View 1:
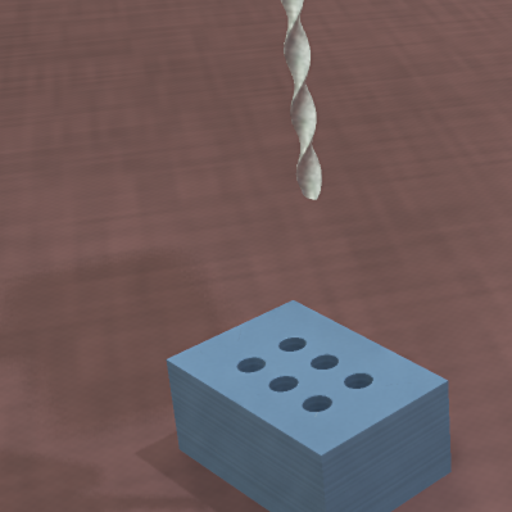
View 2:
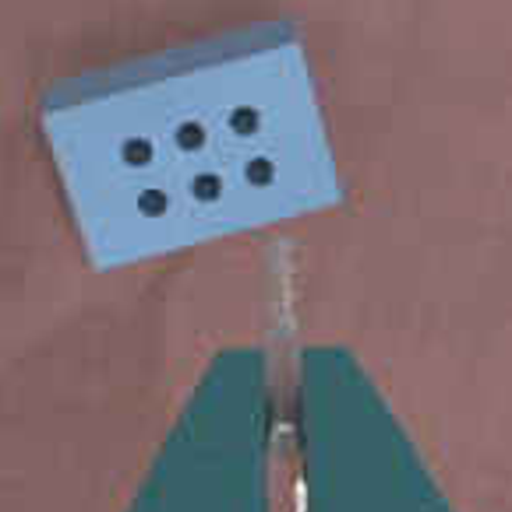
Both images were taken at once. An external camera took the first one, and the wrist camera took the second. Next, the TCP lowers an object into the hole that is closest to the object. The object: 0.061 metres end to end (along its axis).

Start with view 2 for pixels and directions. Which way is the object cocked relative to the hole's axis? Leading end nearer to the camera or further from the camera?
Further
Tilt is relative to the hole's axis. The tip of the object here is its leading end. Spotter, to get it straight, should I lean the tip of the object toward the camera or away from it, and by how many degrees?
Toward the camera, 2°
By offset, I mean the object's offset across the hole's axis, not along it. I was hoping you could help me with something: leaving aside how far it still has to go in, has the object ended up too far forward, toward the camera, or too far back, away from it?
forward
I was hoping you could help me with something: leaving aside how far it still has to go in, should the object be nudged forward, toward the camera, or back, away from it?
back
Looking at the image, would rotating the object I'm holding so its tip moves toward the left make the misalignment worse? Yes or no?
No
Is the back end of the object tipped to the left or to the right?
left
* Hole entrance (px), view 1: [317, 403]
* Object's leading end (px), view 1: [310, 195]
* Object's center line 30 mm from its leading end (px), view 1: [293, 11]
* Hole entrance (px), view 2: [259, 172]
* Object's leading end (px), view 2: [279, 243]
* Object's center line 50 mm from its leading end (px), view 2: [283, 397]
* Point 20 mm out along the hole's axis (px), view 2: [269, 212]
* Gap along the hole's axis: 38.9 mm
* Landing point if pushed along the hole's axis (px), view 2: [257, 160]
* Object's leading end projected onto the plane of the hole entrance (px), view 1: [327, 398]
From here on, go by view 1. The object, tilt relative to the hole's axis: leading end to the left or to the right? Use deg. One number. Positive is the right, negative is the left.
+1
